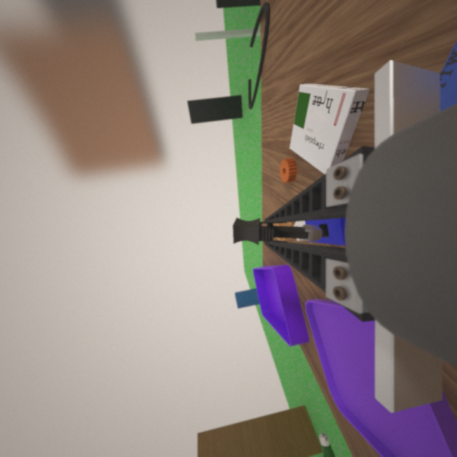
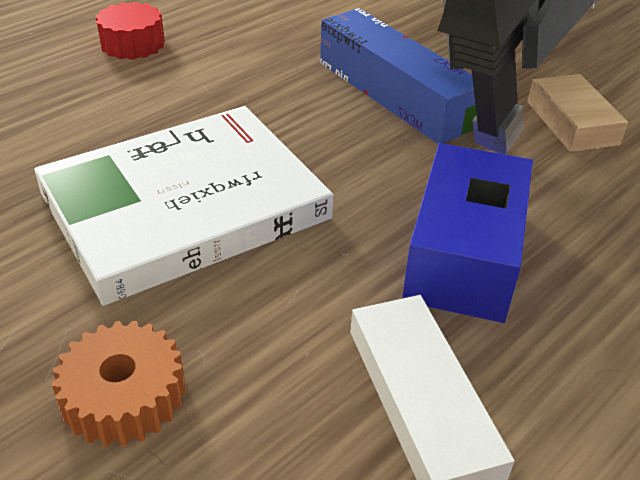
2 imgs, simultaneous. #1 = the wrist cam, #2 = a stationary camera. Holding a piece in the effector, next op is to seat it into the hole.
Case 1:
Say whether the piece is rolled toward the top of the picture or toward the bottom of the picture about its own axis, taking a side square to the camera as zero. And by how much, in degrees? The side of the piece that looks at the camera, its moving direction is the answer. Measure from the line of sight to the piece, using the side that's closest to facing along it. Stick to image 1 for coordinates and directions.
Can't tell exactly from this view: somewhere between 2.0° down and 35.0° down. I'd look again from closer, or from another side.
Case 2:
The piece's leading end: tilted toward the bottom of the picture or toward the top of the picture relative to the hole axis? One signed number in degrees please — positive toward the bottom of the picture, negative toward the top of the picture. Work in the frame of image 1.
13.1
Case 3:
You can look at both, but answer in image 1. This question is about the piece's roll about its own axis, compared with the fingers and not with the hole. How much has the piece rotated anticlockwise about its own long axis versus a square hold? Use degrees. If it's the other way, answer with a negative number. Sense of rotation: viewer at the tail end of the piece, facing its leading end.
-23.4
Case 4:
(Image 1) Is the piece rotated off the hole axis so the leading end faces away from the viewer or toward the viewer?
Toward
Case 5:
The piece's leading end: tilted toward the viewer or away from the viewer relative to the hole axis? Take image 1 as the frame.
Toward
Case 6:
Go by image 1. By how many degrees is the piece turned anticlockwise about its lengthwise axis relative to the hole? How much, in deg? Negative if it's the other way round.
-22.1
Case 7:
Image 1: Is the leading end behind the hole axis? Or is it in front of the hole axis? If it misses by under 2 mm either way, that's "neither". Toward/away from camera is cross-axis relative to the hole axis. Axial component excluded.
In front
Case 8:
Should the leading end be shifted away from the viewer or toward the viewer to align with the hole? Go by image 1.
Away
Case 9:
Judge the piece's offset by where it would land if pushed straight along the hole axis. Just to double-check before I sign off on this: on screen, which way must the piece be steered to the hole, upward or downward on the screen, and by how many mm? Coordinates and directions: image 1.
Upward, 2.1 mm
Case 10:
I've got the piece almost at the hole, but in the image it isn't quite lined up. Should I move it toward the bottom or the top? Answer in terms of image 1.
top
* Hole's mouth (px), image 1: (323, 230)
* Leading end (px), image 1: (321, 233)
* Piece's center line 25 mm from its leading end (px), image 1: (292, 232)
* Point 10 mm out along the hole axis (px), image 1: (314, 232)
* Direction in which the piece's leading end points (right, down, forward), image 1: [0.98, 0.03, -0.20]
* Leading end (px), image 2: (500, 144)
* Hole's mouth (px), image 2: (488, 192)
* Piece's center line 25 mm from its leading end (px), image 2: (495, 90)
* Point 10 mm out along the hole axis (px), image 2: (493, 168)
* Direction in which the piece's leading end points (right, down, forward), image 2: [0.24, 0.56, 0.79]
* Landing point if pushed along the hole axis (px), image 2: (494, 171)
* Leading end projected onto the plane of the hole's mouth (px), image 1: (332, 231)
